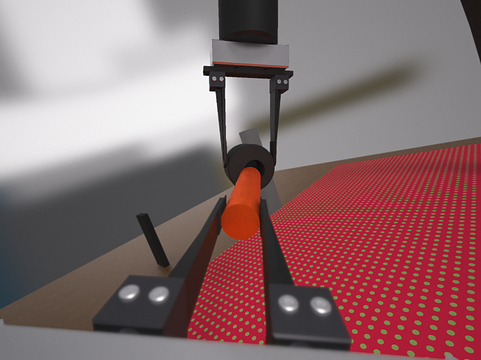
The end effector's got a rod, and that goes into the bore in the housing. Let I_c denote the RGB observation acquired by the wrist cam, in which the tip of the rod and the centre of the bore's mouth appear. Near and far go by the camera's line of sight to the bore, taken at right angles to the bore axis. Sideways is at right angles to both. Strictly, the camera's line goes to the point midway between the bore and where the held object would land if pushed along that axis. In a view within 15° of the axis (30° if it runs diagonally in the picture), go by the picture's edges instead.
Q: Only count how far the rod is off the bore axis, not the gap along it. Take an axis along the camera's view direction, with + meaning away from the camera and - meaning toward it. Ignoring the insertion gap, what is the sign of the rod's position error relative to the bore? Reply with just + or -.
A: -
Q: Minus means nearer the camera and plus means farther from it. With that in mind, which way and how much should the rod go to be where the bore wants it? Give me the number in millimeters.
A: +7 mm
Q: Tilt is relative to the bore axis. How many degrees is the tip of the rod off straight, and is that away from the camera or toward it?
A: 12°, away from the camera
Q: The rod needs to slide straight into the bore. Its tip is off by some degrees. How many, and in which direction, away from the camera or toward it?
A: 12 degrees, away from the camera.
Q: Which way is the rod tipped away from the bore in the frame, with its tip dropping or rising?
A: rising
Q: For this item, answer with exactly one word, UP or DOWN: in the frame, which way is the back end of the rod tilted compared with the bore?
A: DOWN
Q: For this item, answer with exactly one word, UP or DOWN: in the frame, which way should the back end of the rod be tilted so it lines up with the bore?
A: UP
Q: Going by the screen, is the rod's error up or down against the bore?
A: The error is down on the screen.
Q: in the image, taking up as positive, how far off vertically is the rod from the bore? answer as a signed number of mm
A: -10 mm
